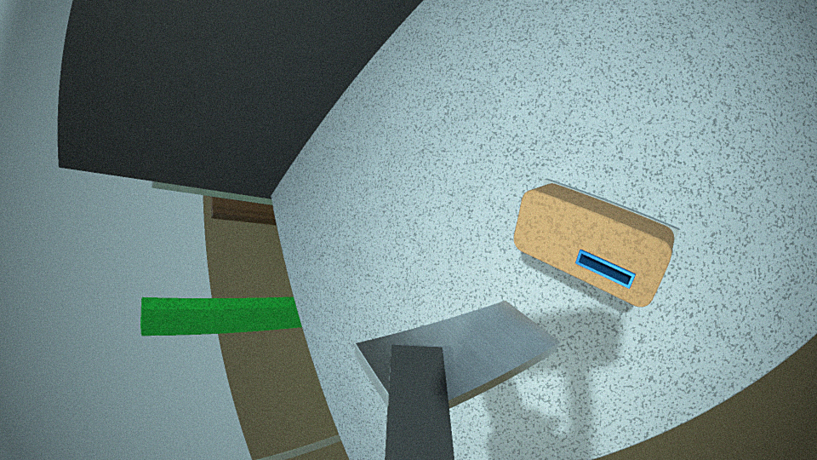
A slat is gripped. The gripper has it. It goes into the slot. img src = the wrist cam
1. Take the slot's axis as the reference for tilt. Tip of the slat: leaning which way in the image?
Right
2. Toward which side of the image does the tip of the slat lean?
Right
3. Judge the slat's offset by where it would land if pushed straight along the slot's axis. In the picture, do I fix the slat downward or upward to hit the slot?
Fix it upward in the picture.
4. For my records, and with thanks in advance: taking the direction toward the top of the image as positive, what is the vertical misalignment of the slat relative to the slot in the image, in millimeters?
-7 mm
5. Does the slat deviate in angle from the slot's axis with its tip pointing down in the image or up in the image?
down
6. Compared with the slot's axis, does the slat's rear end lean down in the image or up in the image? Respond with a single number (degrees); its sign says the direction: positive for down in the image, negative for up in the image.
-6
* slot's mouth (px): x=604, y=269
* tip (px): x=529, y=325
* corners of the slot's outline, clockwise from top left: x=581, y=253, x=631, y=276, x=627, y=285, x=578, y=262
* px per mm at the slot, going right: 1.4
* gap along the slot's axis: 82 mm
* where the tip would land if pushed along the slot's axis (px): x=582, y=270
